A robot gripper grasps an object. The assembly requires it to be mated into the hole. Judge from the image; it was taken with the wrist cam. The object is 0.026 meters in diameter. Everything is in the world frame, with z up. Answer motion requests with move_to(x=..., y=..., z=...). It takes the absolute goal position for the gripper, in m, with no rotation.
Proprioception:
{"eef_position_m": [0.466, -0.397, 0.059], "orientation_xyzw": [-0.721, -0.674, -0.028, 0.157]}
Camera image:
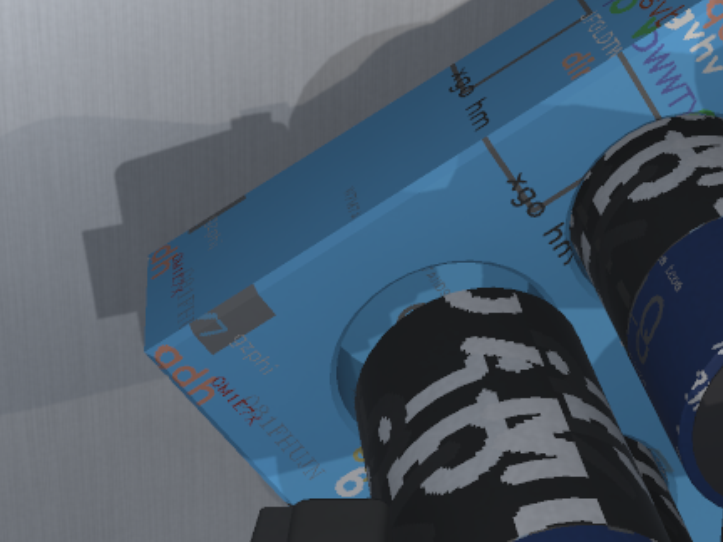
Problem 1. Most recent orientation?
[-0.721, -0.674, -0.028, 0.157]
